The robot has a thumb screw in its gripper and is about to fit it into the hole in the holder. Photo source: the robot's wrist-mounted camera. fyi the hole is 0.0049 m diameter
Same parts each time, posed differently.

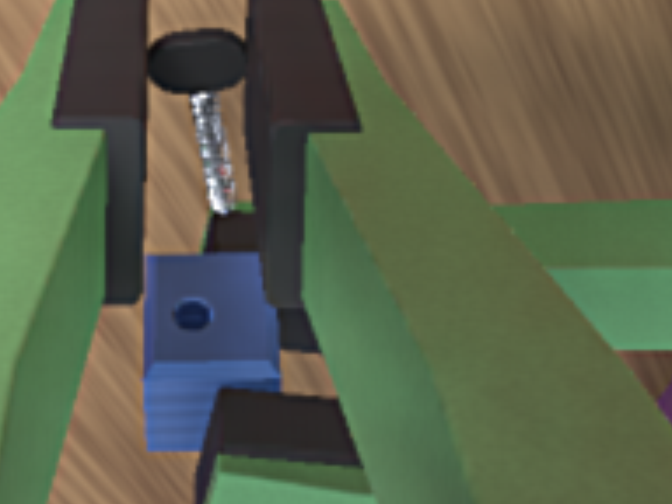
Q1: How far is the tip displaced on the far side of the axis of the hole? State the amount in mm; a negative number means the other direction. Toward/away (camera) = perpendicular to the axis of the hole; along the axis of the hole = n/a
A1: +6.8

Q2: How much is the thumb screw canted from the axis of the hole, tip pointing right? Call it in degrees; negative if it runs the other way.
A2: +7

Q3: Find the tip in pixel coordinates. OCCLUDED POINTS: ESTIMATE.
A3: [223, 201]

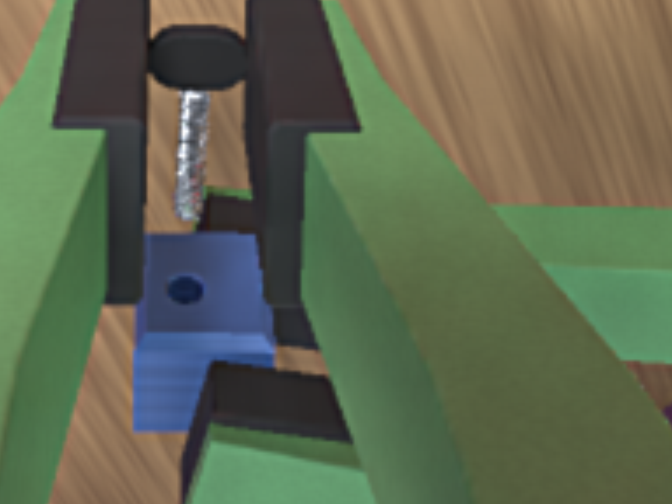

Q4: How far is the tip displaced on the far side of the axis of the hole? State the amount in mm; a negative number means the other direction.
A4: +4.4

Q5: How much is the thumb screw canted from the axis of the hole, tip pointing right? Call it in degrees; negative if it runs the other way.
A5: -2

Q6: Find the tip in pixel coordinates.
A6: [187, 210]

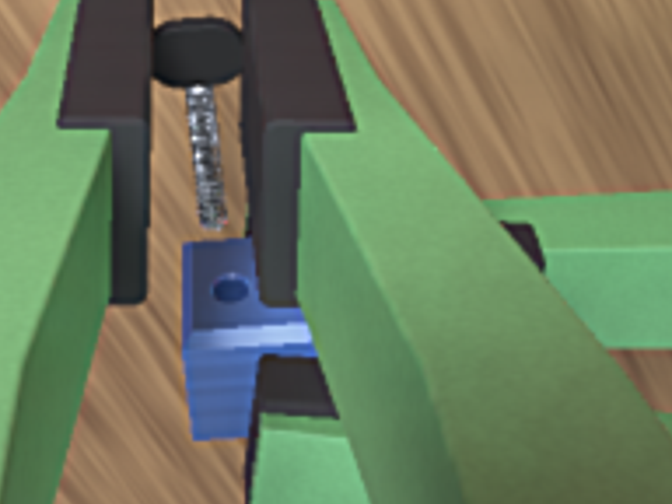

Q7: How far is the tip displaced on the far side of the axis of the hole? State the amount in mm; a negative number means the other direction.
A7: +0.9

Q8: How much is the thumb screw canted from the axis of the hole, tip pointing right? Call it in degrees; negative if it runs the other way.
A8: 0

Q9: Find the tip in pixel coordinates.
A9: [213, 220]

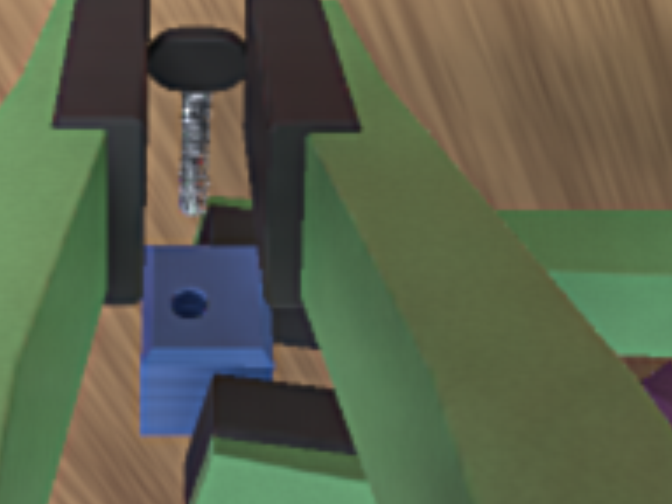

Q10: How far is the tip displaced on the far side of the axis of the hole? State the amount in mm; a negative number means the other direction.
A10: 0.0

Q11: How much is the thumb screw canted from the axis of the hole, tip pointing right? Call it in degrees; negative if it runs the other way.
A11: 0

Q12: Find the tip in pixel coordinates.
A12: [192, 205]

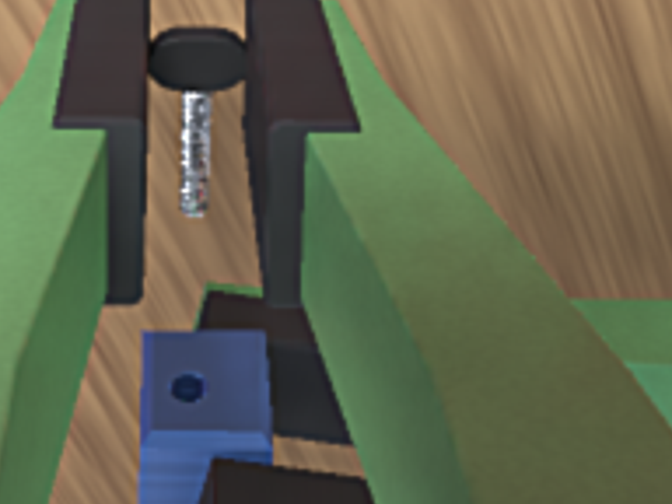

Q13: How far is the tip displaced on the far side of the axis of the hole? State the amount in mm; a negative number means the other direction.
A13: +3.5

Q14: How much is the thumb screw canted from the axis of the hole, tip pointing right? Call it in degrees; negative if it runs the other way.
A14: 0

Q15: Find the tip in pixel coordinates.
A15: [193, 206]

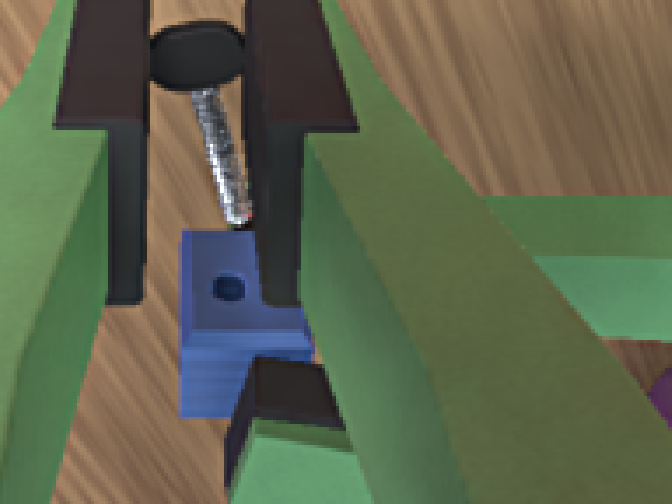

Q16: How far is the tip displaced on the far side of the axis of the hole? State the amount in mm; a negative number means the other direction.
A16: -4.7

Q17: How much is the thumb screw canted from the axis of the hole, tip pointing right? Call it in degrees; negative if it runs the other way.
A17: +14

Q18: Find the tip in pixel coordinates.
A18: [238, 213]

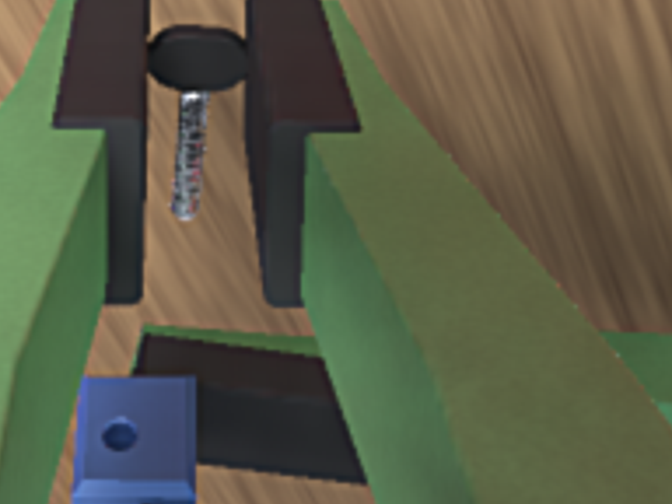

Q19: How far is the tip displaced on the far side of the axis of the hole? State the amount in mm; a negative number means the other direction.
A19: -0.7

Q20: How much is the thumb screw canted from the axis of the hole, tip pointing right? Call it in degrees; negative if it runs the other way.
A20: -3

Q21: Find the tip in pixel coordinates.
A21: [184, 208]

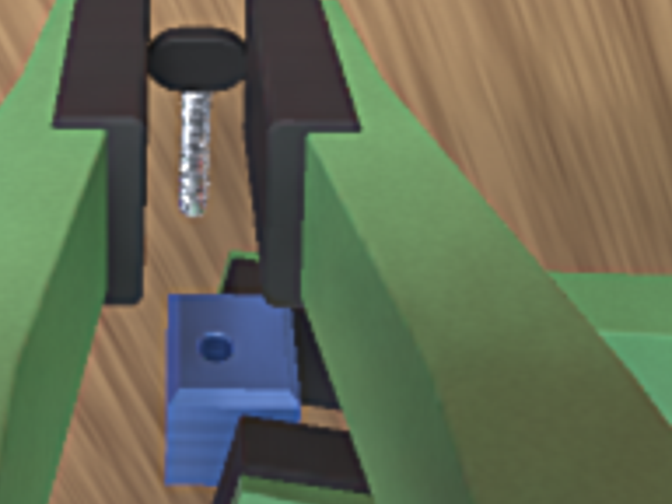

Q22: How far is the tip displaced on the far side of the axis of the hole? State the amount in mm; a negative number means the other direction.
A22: -0.8

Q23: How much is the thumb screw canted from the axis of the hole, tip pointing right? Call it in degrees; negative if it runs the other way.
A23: 0

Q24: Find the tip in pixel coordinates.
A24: [192, 205]
